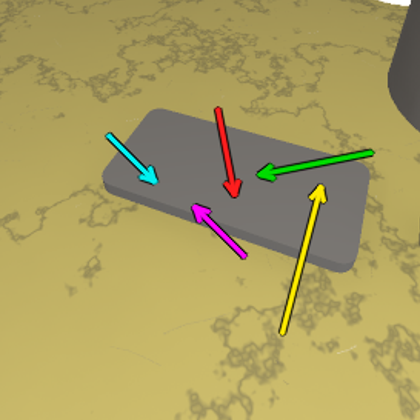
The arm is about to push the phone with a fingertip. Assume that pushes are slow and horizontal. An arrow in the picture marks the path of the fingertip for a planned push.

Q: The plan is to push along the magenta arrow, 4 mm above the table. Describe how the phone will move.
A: It slides, and turns clockwise by about 10° (seen from above).
